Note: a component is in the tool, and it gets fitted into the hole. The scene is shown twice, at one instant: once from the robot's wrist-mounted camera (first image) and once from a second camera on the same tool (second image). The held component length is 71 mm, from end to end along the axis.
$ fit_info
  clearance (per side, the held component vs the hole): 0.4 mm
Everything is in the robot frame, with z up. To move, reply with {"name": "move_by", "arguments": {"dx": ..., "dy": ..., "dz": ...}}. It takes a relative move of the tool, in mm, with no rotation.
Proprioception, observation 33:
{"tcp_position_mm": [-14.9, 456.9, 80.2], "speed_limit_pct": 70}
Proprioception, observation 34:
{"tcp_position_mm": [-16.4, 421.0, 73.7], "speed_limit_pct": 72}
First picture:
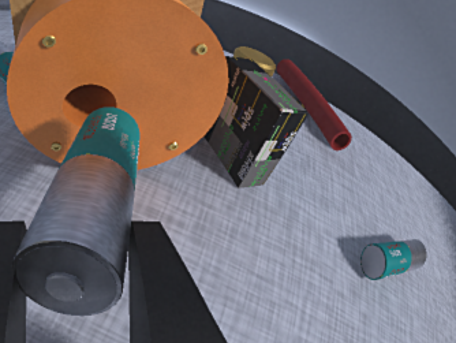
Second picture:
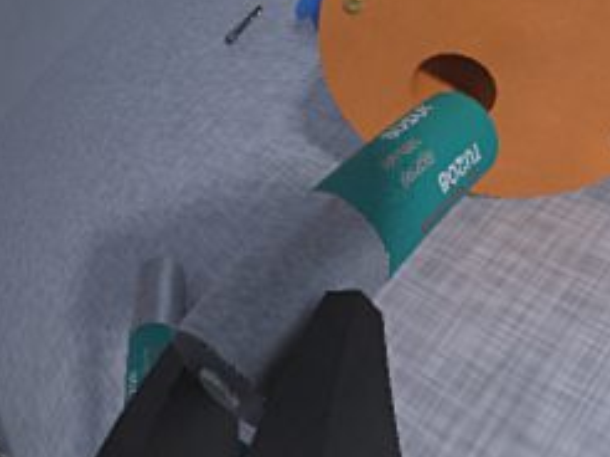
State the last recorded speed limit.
72%

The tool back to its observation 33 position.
{"name": "move_by", "arguments": {"dx": 1.5, "dy": 35.9, "dz": 6.5}}
